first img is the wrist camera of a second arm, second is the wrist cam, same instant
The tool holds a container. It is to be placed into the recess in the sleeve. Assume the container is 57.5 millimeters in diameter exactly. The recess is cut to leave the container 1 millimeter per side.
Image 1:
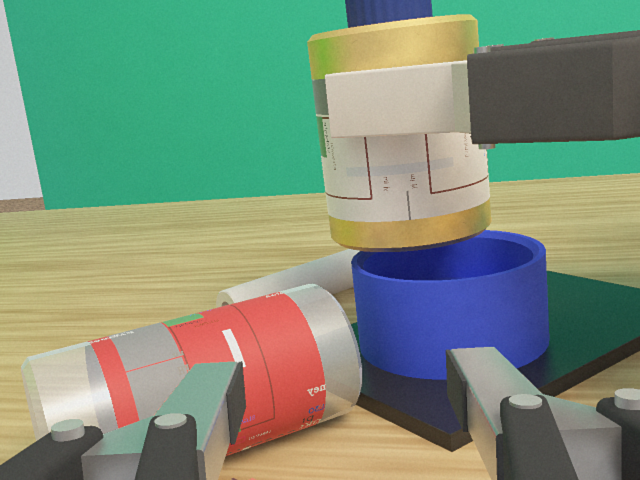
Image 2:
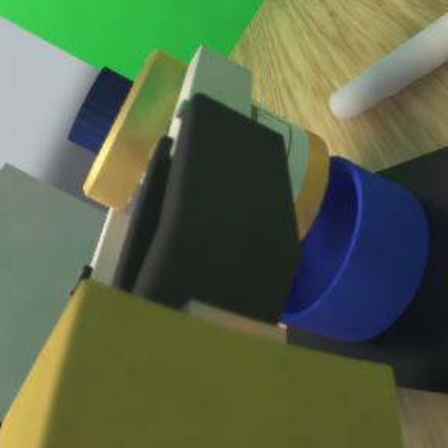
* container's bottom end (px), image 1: [410, 232]
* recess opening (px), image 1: [446, 253]
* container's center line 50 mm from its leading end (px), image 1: [396, 92]
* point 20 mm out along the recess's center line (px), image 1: [441, 197]
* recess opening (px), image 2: [302, 237]
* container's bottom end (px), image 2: [287, 202]
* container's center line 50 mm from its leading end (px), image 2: [171, 147]
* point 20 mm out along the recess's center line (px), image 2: [257, 218]
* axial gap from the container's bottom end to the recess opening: 7.3 mm
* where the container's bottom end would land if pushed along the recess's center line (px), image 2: [302, 209]
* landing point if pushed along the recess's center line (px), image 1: [412, 251]
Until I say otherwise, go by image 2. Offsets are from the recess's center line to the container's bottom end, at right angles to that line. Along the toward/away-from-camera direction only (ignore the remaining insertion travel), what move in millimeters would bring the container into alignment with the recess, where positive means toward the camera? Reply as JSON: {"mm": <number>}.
{"mm": 8.7}
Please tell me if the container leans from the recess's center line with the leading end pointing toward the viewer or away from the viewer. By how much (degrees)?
toward, 1°
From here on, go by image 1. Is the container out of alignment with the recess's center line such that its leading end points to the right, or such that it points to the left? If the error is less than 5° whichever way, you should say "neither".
neither
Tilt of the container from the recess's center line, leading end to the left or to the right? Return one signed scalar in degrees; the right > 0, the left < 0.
1
